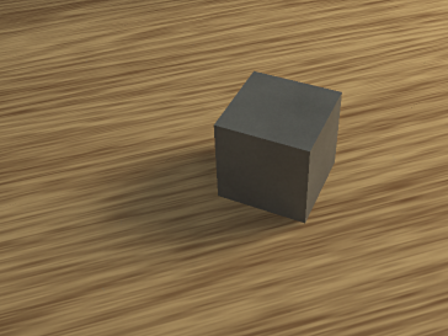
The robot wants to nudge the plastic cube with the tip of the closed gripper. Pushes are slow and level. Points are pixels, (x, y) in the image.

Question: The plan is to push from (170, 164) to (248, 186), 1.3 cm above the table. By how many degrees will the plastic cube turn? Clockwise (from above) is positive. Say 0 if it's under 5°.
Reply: -35
